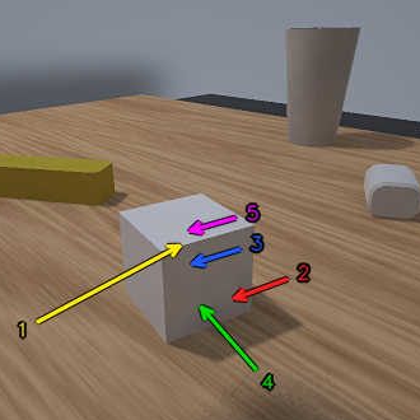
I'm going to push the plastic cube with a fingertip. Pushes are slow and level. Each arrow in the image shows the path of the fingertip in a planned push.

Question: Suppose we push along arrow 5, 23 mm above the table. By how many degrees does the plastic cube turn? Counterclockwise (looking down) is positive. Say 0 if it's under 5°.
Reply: 23
